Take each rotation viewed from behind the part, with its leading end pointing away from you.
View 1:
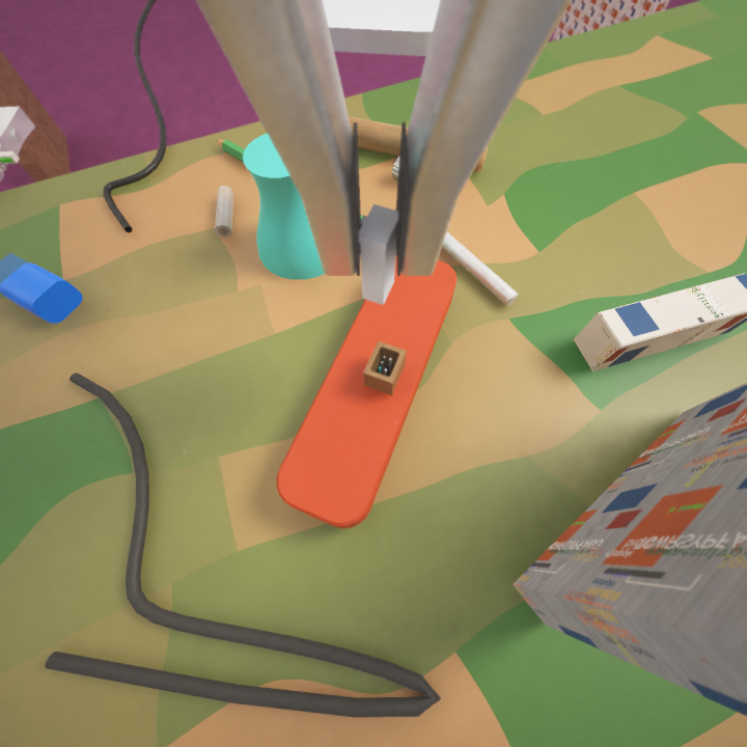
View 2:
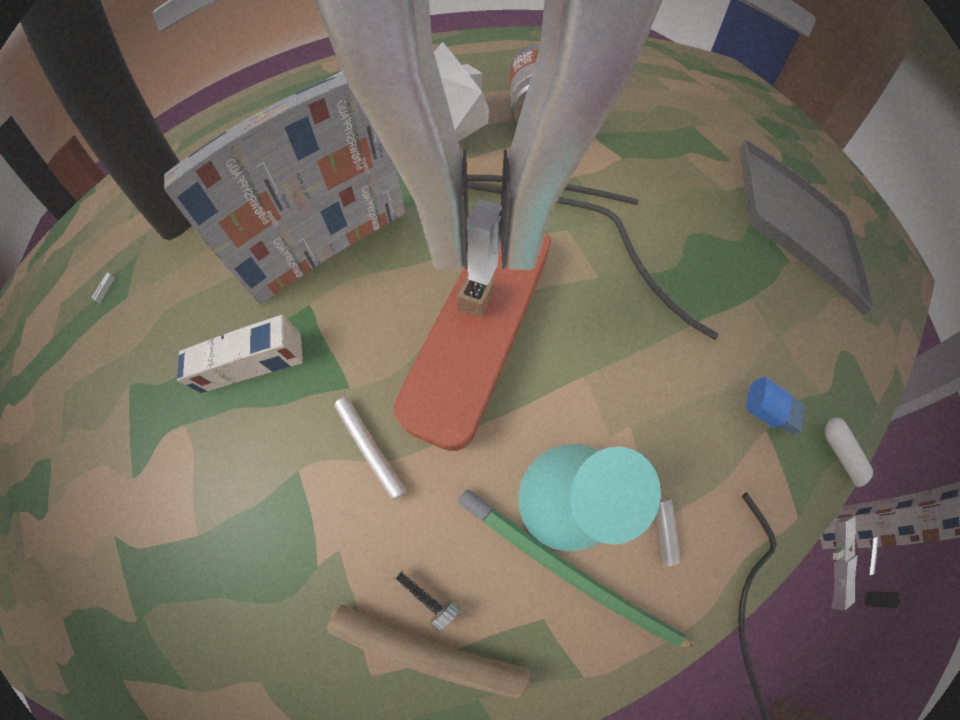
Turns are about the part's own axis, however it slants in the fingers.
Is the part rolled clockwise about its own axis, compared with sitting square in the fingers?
yes
